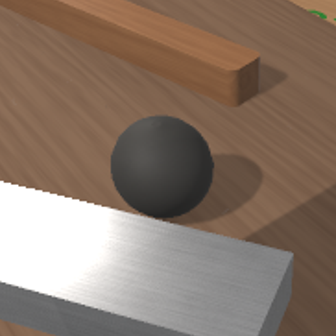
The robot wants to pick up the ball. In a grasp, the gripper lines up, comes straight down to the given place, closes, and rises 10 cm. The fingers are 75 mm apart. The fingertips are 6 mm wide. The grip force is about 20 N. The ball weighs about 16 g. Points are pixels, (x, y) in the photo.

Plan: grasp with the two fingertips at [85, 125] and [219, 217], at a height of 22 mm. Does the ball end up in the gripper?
Yes
